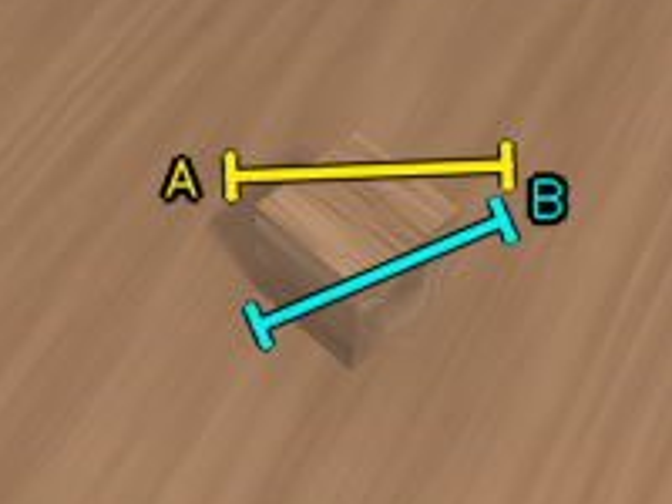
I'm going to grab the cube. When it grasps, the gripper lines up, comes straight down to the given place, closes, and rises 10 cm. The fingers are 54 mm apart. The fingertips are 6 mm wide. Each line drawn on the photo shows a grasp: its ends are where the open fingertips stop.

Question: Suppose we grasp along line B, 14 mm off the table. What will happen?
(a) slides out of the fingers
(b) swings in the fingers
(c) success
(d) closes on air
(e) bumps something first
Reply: c
